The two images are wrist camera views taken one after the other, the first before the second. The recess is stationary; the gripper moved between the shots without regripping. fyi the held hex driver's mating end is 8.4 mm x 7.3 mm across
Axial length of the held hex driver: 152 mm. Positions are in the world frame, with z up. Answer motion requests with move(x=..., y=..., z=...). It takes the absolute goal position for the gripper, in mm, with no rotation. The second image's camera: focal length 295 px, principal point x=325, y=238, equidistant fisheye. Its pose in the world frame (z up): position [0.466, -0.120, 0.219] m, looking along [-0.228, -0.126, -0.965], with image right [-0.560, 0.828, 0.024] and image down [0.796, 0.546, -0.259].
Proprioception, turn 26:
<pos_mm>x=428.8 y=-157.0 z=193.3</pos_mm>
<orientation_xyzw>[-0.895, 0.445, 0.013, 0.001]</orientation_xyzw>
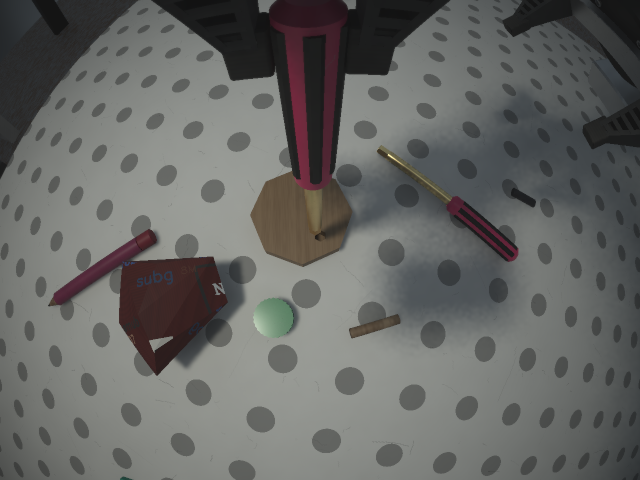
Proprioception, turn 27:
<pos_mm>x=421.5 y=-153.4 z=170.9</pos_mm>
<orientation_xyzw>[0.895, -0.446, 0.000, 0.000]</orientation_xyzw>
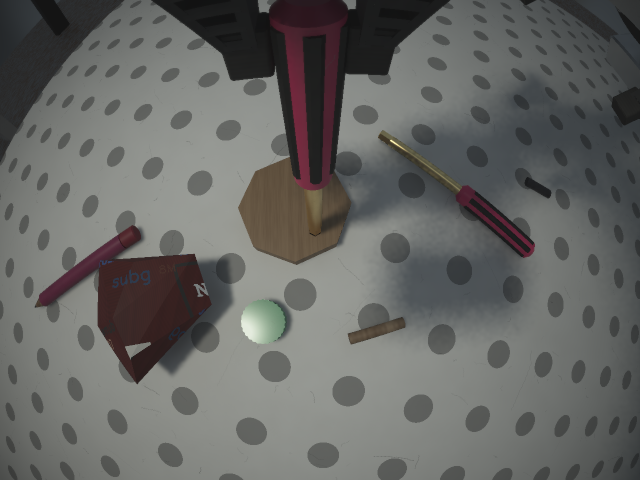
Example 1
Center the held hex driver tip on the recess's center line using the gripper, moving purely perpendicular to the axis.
move(x=421.5, y=-153.4, z=170.9)
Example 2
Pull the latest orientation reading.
[0.895, -0.446, 0.000, 0.000]
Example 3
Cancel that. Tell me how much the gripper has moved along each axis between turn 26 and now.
x=-7.3 y=3.6 z=-22.4
